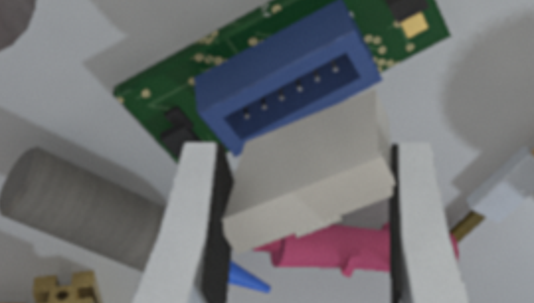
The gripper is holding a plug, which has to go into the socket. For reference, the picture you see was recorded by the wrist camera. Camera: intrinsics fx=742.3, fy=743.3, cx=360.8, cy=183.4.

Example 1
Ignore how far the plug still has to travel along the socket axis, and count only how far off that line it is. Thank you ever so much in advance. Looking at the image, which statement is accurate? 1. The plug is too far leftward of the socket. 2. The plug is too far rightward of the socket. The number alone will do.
2
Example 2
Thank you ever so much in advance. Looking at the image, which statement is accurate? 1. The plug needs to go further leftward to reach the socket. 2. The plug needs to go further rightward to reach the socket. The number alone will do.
1
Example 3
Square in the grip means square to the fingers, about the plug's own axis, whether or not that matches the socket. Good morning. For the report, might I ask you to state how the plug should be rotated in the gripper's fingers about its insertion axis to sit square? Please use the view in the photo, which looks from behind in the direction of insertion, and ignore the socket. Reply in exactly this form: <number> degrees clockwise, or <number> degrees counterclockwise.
24 degrees clockwise
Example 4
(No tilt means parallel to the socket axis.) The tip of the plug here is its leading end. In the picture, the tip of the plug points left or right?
right
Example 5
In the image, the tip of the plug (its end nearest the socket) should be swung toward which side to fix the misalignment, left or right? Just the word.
left
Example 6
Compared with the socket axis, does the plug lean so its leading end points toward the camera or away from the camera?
Away
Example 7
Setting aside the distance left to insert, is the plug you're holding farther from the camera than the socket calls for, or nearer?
Farther
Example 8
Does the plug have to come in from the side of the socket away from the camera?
Yes
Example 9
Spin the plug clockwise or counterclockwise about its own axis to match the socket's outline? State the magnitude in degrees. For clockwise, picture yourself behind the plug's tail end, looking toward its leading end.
2° counterclockwise
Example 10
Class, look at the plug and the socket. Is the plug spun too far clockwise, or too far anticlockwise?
clockwise
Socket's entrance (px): [291, 97]
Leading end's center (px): [316, 129]
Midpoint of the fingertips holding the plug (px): [310, 168]
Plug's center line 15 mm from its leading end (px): [312, 164]
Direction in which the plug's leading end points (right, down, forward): [0.00, -0.49, 0.87]
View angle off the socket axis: 37°
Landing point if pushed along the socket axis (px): [308, 100]
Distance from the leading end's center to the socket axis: 3.6 mm
